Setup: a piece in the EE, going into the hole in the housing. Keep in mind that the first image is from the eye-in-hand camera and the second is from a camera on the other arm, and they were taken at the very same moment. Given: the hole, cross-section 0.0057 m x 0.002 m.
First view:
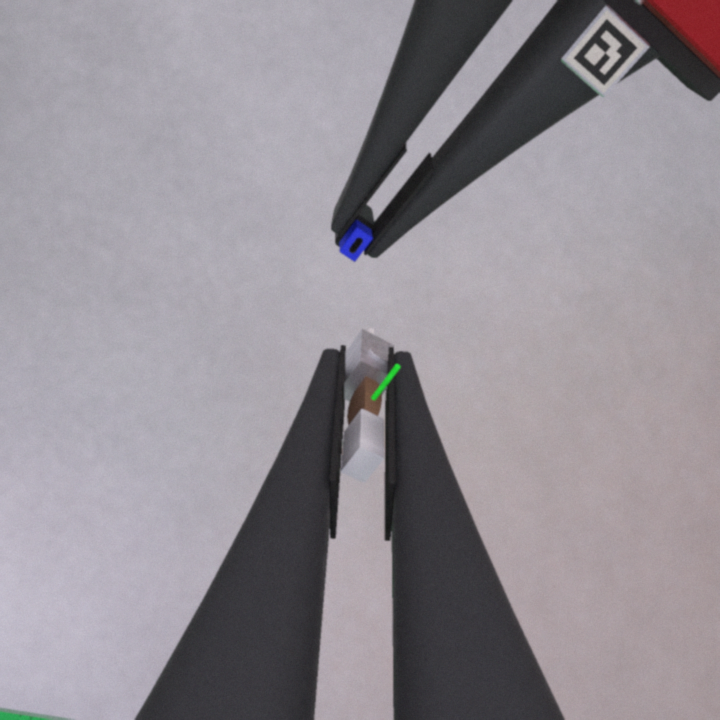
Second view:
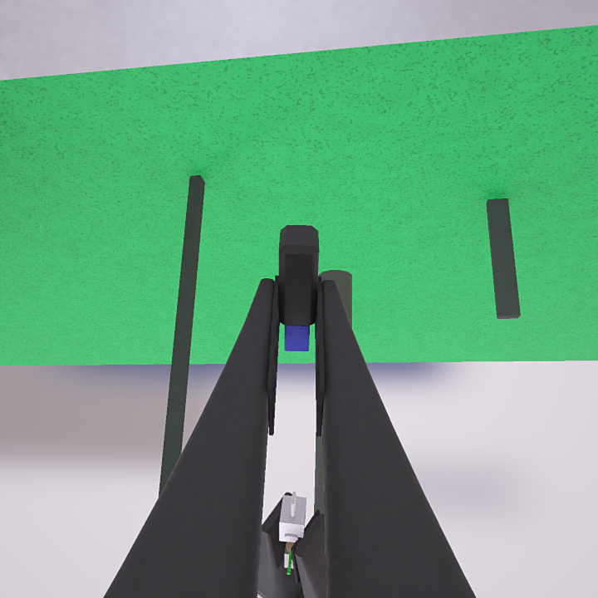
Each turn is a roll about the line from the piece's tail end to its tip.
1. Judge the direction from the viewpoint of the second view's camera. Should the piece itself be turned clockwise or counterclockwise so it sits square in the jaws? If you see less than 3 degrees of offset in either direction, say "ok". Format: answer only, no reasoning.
Clockwise

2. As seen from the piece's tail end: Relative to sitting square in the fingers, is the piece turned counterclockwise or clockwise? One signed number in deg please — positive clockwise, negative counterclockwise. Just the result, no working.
29.0

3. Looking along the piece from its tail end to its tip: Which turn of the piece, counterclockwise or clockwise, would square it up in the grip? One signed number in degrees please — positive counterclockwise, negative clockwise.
29.0
